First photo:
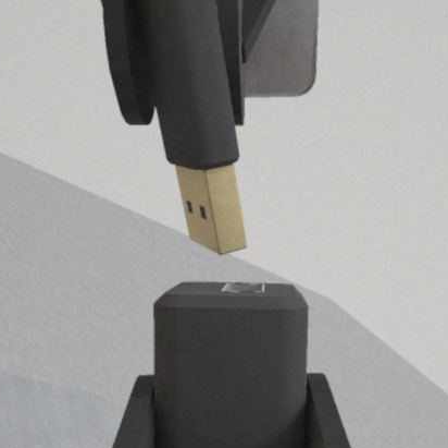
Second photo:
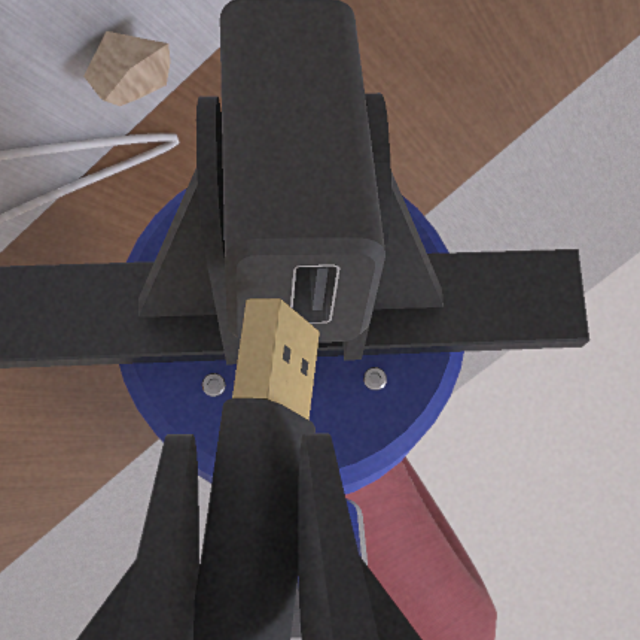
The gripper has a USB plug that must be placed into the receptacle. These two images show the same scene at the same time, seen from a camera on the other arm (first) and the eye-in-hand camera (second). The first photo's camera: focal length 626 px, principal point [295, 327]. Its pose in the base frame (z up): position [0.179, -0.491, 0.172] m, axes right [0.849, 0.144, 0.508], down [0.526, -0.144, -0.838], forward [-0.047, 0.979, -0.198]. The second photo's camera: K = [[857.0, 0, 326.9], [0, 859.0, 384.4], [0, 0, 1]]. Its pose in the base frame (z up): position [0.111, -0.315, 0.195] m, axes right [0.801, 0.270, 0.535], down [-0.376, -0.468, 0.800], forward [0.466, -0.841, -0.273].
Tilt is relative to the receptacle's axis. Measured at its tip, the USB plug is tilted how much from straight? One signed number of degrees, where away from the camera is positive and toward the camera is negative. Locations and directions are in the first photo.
+15°
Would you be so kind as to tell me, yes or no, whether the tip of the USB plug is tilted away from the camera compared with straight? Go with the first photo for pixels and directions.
Yes
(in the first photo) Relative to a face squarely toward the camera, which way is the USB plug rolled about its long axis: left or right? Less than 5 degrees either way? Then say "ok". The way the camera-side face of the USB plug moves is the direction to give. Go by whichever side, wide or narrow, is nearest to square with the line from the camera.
Right
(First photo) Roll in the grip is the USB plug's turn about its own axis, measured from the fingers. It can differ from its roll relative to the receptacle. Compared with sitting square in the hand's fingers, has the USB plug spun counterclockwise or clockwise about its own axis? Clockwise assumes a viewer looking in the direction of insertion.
Counterclockwise
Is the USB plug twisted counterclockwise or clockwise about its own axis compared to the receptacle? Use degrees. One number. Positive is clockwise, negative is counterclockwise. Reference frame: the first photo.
-26
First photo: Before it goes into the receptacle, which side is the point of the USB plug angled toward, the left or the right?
It's angled toward the right.
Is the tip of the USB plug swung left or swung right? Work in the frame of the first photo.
It's swung right.
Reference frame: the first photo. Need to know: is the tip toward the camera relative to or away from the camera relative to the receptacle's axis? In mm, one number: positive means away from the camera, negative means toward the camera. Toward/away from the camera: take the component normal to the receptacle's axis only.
4.9
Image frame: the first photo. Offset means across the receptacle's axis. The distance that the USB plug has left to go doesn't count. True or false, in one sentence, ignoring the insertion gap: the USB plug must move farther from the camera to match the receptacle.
False, it must not move farther from the camera.
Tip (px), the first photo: [217, 243]
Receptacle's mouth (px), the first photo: [244, 287]
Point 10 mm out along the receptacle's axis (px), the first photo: [245, 216]
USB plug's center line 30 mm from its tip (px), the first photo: [176, 20]
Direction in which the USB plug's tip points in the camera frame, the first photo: [0.13, 0.91, 0.41]
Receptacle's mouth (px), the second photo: [313, 295]
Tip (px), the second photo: [284, 315]
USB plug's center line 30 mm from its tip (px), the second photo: [251, 569]
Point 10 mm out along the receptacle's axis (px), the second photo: [318, 363]
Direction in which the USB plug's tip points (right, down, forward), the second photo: [0.11, -0.97, 0.24]
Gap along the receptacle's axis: 6.0 mm
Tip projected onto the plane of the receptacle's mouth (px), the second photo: [282, 274]
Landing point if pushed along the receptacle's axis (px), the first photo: [217, 284]
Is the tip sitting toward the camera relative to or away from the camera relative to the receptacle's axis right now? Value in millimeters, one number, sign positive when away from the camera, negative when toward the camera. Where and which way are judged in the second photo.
-5.1
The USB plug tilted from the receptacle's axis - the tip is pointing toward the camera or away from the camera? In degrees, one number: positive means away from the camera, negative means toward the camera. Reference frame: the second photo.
-14
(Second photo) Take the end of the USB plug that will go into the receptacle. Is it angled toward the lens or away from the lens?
Toward the lens
